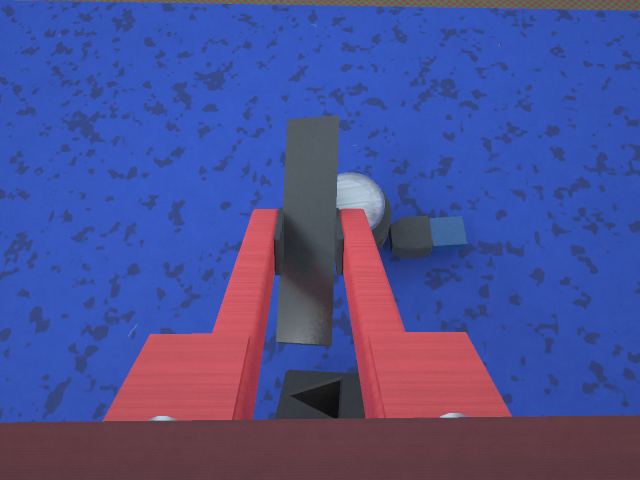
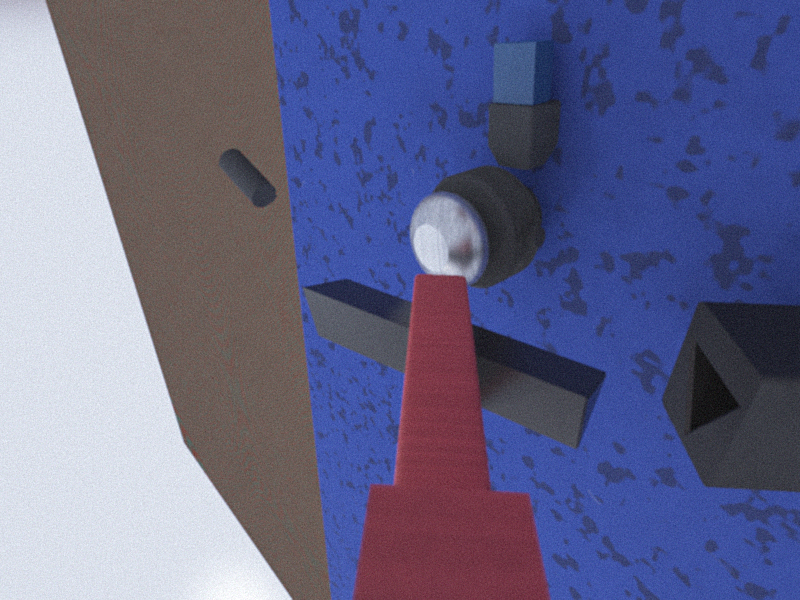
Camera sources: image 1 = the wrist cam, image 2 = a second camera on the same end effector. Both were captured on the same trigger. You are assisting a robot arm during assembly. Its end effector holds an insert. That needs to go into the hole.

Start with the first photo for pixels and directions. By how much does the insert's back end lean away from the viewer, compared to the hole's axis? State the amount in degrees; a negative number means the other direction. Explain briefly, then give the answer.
If it were straight, the insert would be seen about 55° from end-on
It's seen about 85° from end-on
Its back end leans 85 - 55 = 30° away from the viewer, so its tip points toward the viewer
Answer: +30
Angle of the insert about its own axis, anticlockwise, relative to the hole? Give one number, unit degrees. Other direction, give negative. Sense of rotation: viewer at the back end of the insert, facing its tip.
+18
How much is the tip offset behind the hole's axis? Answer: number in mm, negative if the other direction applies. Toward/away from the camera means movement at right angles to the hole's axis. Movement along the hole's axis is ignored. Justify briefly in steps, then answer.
The first photo: tip at (308, 343), hole at (322, 396)
The second photo: tip at (591, 407), hole at (703, 392)
Let g be the gap along the axis, d the offset away from the first photo's camera, and s the offset to the right in the first photo
s ≈ -5.2 mm
In the first photo it looks 16.8 mm out along the axis: 0.75 g + 0.66 d + 0.01 s = 16.8
In the second photo it looks 4.5 mm across the axis (down is positive): -0.59 d - 0.81 s = 4.5
Solving: g = 22.9 mm, d = -0.5 mm
Answer: -0.5
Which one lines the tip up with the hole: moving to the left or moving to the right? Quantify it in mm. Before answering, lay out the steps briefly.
Tip at (308, 343), hole at (322, 396)
Gap along the axis ≈ 22.9 mm
Pushed straight in, it lands at (308, 397)
Its miss has a component of 14.3 px to the left
Scale that way ≈ 2.76 px/mm
Offset = 14.3 / 2.76 = 5.2 mm
Answer: 5.2 mm right
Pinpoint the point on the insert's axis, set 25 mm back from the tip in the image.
(311, 271)
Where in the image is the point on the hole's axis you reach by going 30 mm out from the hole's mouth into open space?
(323, 325)
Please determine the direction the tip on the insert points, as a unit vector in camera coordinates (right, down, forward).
[-0.04, 0.99, -0.15]
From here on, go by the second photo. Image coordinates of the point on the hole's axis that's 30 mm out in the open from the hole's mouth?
(562, 385)
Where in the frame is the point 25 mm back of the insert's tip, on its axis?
(489, 366)
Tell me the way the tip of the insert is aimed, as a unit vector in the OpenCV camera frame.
[0.83, 0.30, -0.47]
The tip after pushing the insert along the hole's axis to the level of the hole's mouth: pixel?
(697, 412)
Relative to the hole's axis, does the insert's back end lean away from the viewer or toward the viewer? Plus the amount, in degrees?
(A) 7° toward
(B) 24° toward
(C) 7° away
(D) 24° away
D
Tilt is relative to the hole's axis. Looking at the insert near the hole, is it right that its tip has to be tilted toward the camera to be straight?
No
